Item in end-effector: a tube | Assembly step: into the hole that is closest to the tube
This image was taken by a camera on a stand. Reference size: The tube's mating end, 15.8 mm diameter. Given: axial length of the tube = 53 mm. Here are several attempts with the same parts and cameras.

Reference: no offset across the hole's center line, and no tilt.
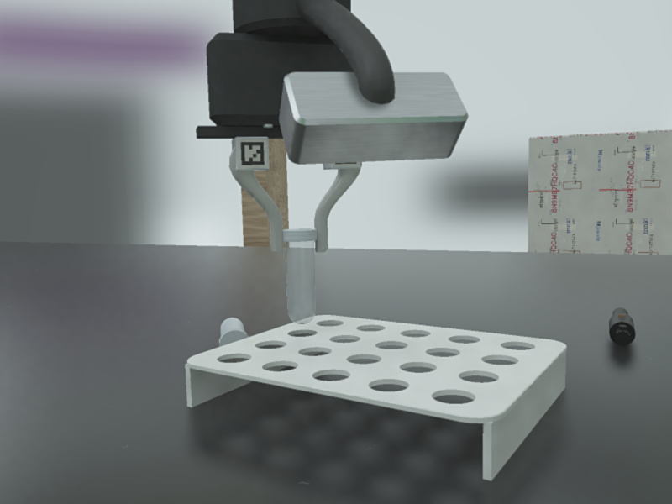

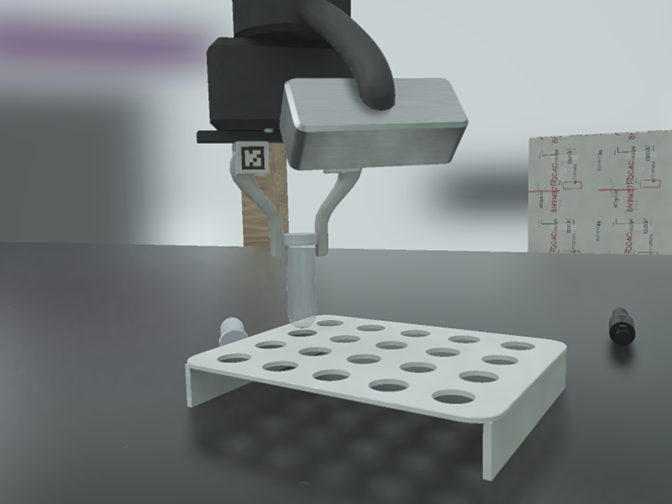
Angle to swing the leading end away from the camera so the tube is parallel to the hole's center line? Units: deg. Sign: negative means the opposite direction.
0
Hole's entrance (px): (302, 333)
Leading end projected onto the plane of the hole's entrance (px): (302, 333)

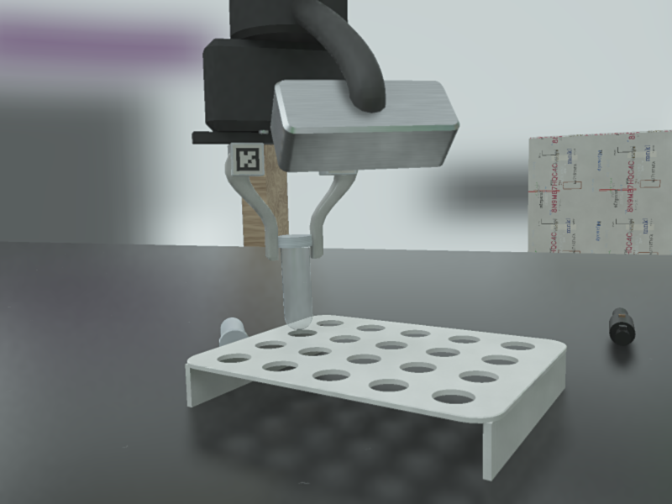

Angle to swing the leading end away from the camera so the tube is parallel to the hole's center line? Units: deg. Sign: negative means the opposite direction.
0
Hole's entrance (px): (302, 333)
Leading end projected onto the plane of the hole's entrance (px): (299, 333)

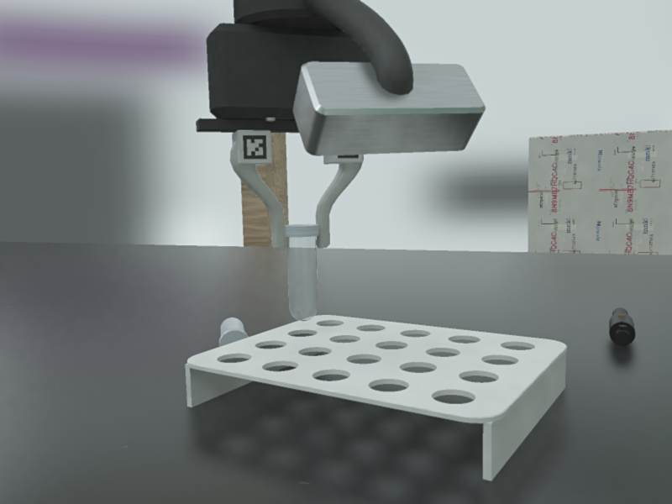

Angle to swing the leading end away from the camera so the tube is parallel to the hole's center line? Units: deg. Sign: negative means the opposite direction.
0
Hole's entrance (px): (302, 333)
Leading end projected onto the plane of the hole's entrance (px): (304, 335)

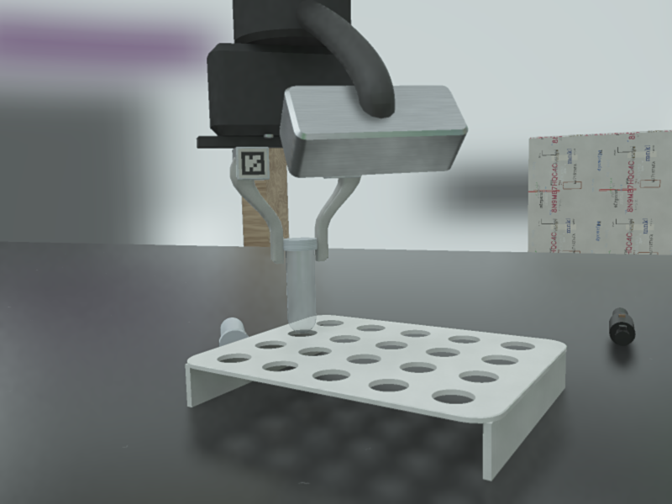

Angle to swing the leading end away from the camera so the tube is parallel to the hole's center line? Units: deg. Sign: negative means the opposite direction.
0
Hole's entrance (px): (302, 333)
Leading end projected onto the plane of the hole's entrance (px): (302, 333)

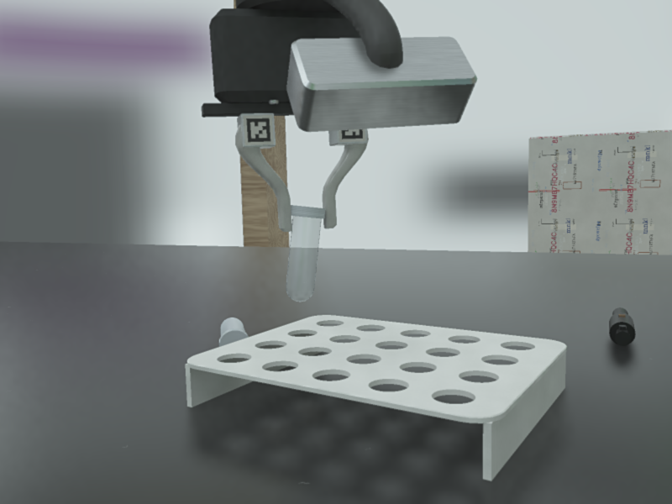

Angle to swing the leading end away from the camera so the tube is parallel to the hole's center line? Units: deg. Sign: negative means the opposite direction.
2
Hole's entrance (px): (302, 333)
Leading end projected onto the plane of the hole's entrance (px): (299, 333)

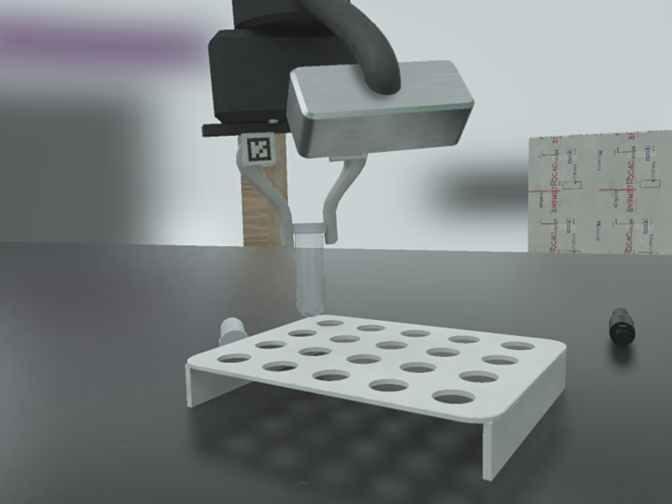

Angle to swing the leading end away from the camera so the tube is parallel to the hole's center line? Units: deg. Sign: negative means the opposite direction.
2
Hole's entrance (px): (302, 333)
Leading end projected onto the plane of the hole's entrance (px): (311, 332)

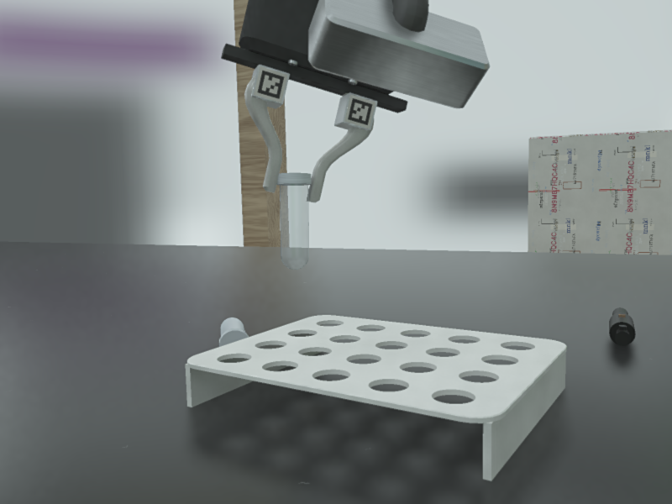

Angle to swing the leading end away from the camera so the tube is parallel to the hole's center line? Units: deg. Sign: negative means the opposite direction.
3
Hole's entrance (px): (302, 333)
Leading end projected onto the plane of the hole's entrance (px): (297, 333)
